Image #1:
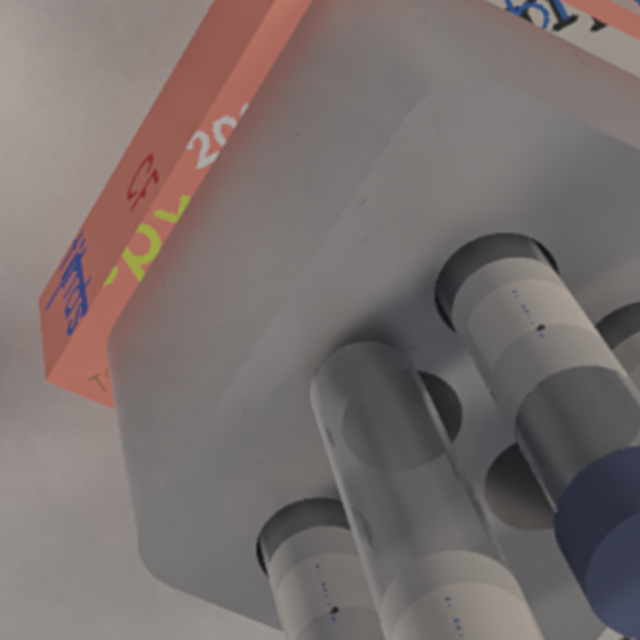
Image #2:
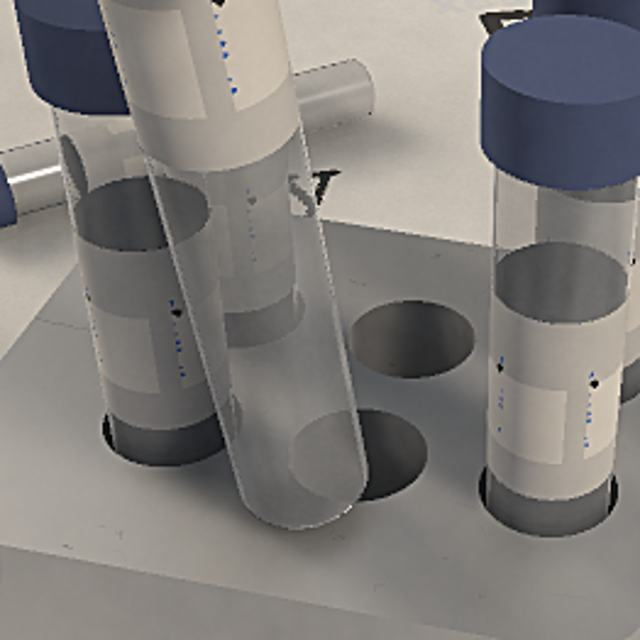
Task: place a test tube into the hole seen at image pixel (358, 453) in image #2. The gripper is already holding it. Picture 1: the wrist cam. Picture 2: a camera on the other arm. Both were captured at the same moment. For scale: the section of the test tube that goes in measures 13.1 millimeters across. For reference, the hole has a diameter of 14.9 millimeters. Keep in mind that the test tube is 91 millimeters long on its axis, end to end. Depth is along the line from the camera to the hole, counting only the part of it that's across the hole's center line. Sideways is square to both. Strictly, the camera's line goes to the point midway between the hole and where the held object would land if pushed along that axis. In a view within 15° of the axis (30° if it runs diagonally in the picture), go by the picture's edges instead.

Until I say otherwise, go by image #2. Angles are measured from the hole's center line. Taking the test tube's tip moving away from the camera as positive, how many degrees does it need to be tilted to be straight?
-4.2°
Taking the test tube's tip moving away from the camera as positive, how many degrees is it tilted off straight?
4.2°
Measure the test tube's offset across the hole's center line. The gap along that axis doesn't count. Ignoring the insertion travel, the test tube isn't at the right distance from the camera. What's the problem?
It's too close to the camera.
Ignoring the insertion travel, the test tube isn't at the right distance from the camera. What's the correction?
Move it farther from the camera.
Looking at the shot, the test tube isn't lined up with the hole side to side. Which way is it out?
Left
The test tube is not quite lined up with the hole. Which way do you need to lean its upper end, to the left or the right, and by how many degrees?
To the right, 5.8°
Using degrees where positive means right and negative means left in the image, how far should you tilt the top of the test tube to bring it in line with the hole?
5.8°
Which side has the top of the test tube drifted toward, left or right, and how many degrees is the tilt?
Left, 5.8°
